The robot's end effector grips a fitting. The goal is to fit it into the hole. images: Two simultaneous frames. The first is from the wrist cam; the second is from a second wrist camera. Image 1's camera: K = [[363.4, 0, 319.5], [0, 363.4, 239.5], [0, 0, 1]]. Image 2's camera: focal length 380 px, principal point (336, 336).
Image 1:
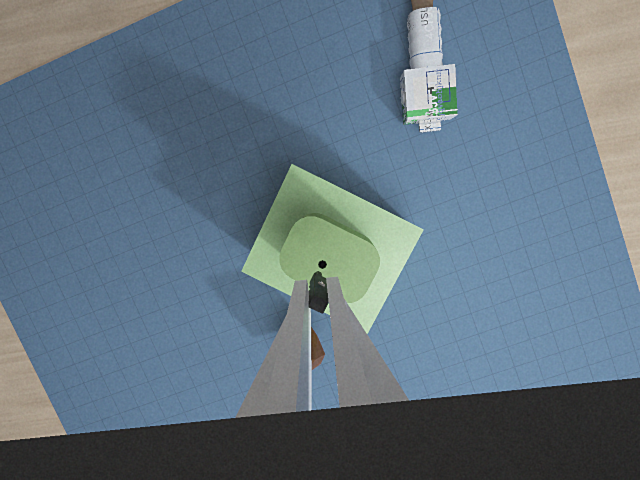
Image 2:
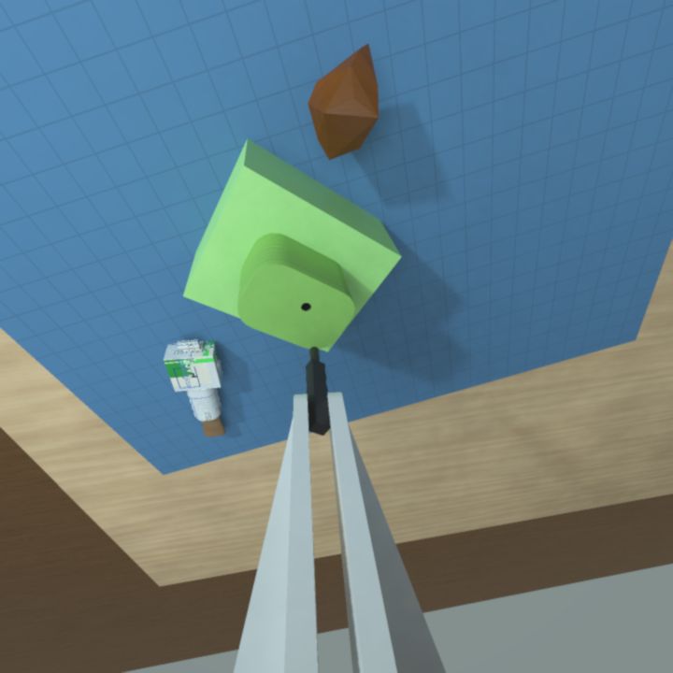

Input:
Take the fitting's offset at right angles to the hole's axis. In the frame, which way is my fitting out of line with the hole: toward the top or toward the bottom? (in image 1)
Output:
top
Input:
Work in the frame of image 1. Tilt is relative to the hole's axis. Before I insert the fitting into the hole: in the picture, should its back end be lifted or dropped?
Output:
Lifted
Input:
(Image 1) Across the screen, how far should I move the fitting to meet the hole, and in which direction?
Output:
1 mm to the right
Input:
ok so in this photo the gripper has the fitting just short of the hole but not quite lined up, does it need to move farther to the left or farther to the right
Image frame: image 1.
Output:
farther to the right
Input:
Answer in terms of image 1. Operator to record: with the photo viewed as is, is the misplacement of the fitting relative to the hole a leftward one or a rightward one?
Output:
Leftward
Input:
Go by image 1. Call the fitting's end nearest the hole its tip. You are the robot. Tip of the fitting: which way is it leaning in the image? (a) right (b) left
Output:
b
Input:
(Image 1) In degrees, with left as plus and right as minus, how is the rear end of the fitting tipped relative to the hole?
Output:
-3.5°
